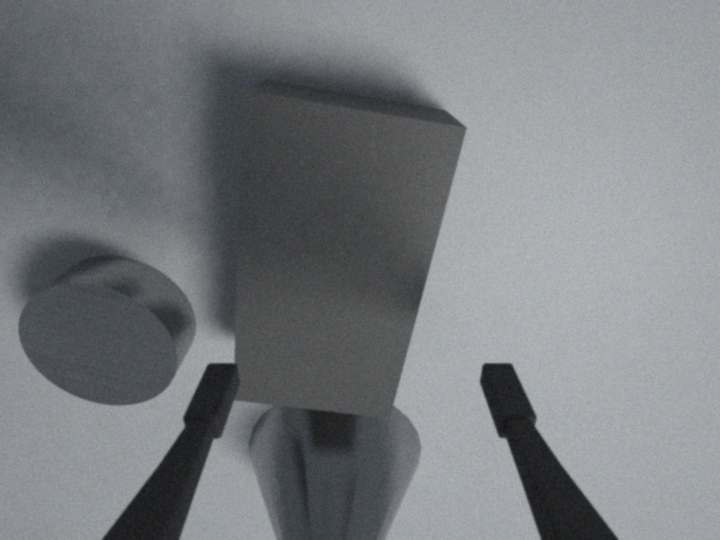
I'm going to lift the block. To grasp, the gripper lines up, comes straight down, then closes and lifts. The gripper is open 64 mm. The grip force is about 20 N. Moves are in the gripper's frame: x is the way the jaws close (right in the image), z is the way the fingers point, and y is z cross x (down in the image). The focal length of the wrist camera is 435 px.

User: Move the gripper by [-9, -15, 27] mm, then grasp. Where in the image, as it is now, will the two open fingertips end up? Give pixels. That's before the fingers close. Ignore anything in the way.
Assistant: [224, 275] and [433, 274]

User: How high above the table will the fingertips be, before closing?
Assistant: 24 mm

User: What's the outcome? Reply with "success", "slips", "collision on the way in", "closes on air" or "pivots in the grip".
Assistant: success
